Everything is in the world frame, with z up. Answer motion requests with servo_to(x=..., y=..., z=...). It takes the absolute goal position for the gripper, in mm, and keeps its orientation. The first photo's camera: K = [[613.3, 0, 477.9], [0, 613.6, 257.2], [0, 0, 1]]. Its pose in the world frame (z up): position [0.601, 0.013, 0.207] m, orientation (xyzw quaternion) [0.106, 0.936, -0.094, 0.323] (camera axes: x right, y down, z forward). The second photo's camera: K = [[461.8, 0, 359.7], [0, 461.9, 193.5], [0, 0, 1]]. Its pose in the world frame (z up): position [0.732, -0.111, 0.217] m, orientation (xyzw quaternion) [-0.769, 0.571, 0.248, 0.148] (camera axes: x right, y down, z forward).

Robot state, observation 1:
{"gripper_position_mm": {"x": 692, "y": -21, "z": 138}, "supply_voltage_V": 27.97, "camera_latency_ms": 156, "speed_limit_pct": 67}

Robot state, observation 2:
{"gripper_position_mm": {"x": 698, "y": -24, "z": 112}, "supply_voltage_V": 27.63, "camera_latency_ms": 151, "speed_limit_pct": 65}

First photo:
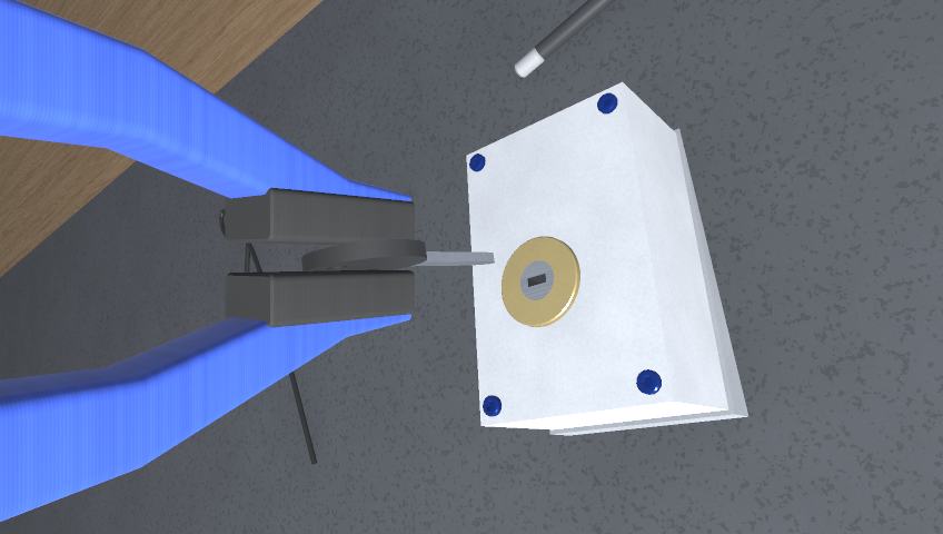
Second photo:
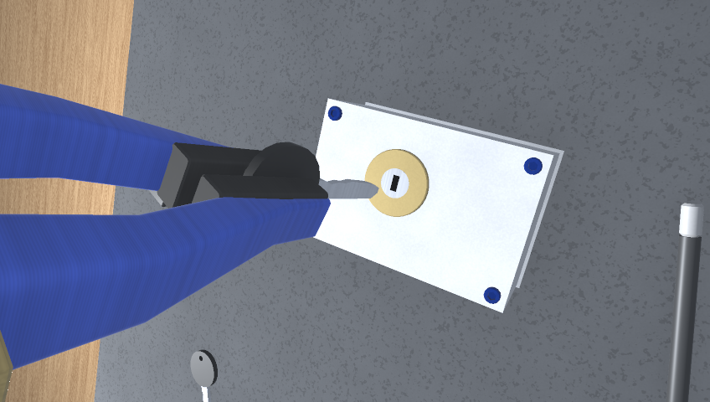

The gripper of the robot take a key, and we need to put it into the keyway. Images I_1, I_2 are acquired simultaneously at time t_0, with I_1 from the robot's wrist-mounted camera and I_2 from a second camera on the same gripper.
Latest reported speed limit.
65%

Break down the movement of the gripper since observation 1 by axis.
{"x": 6, "y": -3, "z": -26}

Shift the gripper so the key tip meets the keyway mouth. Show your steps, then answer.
Now at {"x": 698, "y": -24, "z": 112}
Move by {"x": 0, "y": 4, "z": -22}
x: 698 + 0 = 698
y: -24 + 4 = -20
z: 112 - 22 = 90
=> servo_to(x=698, y=-20, z=90)
